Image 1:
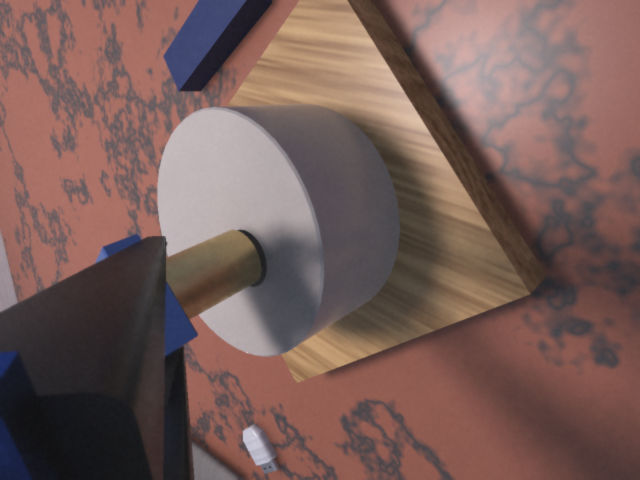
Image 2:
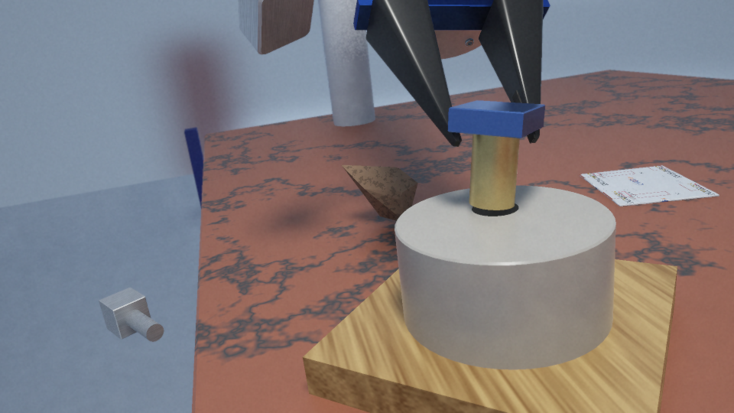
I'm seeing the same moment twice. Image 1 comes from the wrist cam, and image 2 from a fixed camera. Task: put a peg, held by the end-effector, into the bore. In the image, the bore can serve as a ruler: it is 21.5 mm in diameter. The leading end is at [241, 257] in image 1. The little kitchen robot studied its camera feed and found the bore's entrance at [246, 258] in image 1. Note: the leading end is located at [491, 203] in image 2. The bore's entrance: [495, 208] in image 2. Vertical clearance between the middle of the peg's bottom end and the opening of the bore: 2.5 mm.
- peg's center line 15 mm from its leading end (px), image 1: [206, 274]
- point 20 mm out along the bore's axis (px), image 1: [199, 275]
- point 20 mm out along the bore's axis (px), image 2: [493, 166]
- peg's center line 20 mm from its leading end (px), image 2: [494, 161]
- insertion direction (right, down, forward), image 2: [0.12, 0.94, 0.31]
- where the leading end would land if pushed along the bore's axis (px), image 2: [491, 208]
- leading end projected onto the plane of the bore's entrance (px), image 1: [246, 255]
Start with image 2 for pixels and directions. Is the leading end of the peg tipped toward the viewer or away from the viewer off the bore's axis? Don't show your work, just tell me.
toward
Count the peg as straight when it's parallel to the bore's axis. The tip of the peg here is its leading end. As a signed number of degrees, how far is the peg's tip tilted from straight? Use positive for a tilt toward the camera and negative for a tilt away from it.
+3°
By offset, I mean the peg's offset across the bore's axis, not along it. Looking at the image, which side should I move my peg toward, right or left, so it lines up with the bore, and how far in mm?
Right, 1.5 mm
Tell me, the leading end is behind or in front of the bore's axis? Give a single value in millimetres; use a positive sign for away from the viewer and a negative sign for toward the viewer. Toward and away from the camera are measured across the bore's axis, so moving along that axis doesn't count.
-0.4
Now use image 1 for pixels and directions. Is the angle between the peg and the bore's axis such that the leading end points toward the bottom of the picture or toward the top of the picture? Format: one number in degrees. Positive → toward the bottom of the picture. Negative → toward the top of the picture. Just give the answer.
-6
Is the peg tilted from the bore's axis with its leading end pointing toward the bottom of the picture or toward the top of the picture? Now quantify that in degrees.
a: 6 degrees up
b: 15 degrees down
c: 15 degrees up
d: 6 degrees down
a
